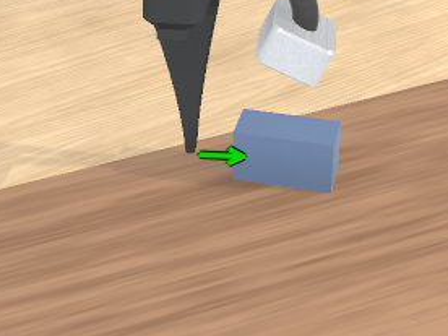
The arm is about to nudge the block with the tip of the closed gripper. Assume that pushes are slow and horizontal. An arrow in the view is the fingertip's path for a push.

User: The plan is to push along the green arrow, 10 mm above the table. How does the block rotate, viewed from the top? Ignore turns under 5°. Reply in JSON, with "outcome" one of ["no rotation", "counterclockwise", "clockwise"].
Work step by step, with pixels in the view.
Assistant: The push goes from [201, 154] to [242, 156].
In the view, it goes mostly right.
The center of mass is at [286, 150]. Projected to the push's height, it's at [286, 158].
The push's line passes through the center of mass.
Pushing right, through the center of mass, slides it with almost no turn.
Answer: {"outcome": "no rotation"}
